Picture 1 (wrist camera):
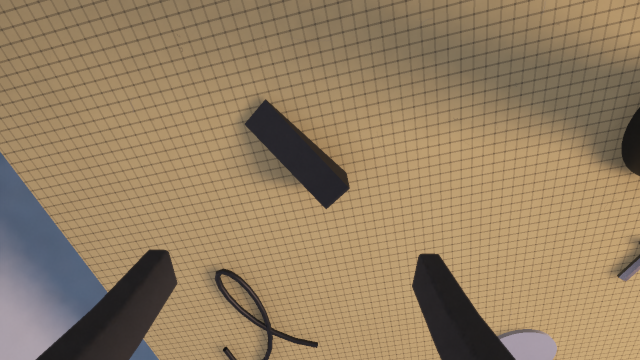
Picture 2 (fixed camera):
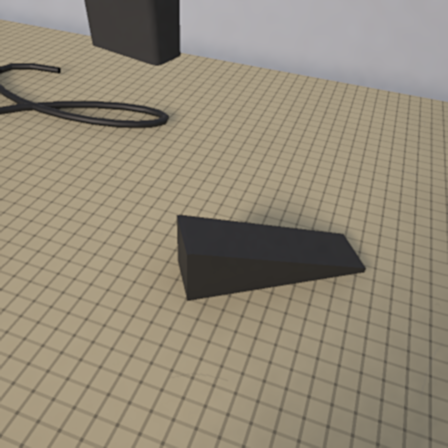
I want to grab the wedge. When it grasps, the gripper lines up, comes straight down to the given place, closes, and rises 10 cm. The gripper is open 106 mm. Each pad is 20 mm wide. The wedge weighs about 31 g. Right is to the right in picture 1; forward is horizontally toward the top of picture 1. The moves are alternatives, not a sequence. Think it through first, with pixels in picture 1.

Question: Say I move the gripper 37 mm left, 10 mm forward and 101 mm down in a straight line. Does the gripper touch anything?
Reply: Path of the gripper's tip: [294, 269] to [257, 162]
Height above the table: 117 mm to 15 mm
After 96 mm, a finger hits the wedge at [344, 183].
Answer: Yes.

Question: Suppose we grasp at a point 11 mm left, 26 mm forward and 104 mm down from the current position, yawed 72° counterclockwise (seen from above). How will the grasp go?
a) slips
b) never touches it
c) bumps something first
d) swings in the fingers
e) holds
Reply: Open fingertips: [272, 200] and [311, 68]
Their height above the table: 13 mm
Way in: clear.
The fingers overlap it by 6 mm from their tips.
They meet a corner or a slope.
That's too steep for friction to hold.
Answer: a

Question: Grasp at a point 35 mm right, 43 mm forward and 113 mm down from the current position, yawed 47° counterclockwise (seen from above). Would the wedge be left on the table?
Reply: Open fingertips: [304, 162] and [409, 59]
Their height above the table: 4 mm
Way in: a finger hits the wedge at [311, 181].
Answer: Yes.
